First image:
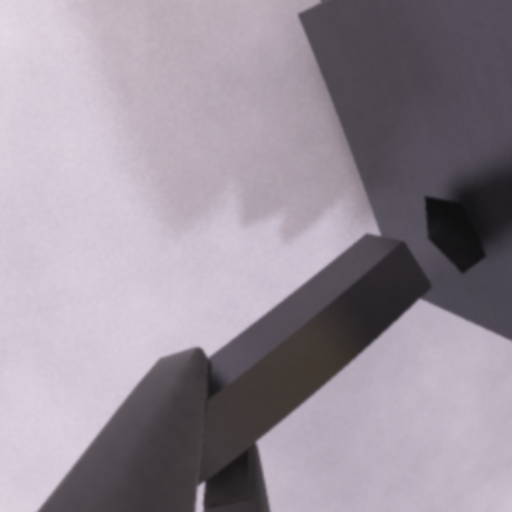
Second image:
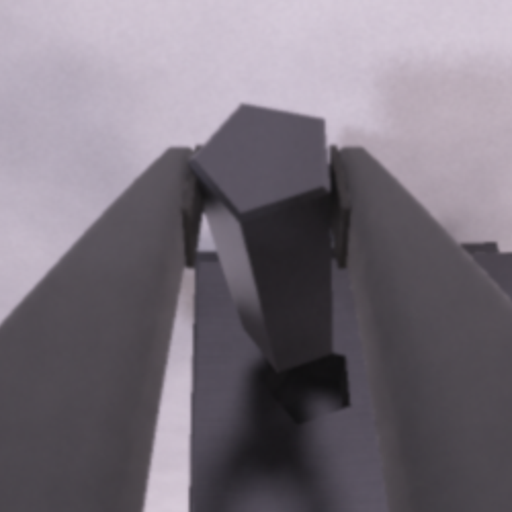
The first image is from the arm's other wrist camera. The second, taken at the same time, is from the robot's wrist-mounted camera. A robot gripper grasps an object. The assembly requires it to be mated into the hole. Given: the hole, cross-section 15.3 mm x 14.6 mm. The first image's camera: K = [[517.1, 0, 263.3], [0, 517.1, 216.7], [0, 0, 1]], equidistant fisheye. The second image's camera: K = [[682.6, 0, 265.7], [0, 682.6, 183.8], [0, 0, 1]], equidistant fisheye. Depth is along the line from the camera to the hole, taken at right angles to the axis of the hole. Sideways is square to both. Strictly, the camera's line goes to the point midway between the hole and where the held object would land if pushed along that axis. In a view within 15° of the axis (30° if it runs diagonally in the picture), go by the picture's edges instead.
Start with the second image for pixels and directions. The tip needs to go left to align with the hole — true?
no

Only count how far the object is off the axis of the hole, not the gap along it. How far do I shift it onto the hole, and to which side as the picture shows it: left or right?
3.8 mm to the right

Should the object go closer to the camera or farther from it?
Closer

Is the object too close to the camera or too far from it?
Too far

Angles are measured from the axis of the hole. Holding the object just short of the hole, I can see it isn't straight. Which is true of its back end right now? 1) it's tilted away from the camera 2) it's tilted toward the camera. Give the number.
2

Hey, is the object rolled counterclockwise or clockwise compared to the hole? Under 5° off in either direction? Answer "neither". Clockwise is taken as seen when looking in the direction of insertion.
neither

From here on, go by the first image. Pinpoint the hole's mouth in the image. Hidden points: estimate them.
(451, 233)

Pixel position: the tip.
(399, 264)

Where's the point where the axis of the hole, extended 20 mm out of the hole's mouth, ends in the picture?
(356, 295)

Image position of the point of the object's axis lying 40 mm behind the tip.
(213, 418)

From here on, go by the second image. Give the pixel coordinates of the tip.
(292, 329)

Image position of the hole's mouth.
(310, 382)

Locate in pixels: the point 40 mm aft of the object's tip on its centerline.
(271, 198)

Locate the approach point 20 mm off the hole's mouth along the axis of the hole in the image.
(317, 326)

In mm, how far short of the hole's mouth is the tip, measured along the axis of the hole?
8.2 mm

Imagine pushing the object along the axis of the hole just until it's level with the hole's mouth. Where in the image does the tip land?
(290, 351)

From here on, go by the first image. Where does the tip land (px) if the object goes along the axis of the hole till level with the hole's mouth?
(433, 242)
